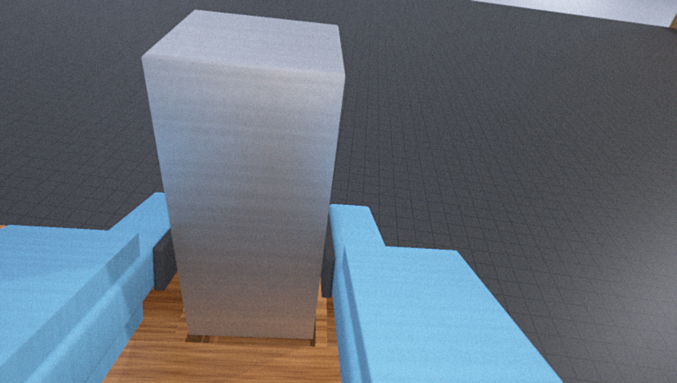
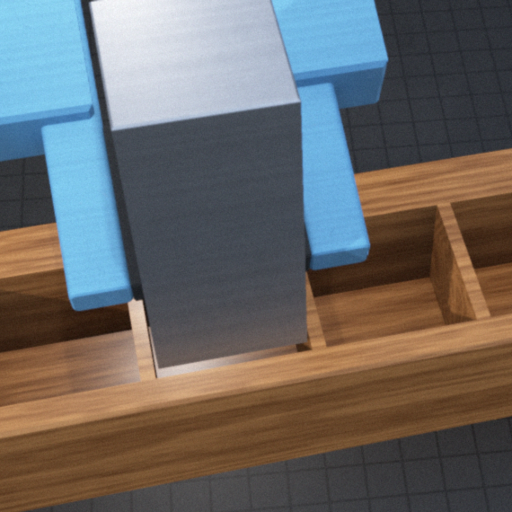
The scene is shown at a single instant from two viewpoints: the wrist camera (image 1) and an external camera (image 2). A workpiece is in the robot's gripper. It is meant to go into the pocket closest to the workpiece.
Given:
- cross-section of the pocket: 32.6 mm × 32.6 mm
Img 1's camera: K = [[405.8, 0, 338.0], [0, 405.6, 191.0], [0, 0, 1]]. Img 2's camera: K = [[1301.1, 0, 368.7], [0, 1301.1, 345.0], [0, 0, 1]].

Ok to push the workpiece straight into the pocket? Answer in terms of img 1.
Yes. It's lined up and straight, so guide it straight in.
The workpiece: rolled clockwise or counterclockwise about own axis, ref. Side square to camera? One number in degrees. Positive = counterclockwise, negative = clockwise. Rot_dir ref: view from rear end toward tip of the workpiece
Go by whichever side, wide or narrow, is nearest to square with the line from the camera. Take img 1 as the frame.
-7.1
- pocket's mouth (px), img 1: (259,293)
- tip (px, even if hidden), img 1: (259,290)
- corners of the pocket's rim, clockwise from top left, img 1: (213,250), (316,256), (315,346), (184,342)
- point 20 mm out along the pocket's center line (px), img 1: (258,242)
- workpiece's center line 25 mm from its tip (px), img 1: (258,222)
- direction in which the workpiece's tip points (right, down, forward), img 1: [-0.11, 0.81, 0.58]
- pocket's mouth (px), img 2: (221,301)
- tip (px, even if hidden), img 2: (220,297)
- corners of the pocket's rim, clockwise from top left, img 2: (134,255), (281,231), (312,349), (155,378)
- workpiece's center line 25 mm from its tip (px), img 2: (211,221)
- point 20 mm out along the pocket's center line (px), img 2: (214,242)
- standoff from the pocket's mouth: 1.5 mm
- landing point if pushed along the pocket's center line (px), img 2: (221,301)
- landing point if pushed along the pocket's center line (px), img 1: (259,293)
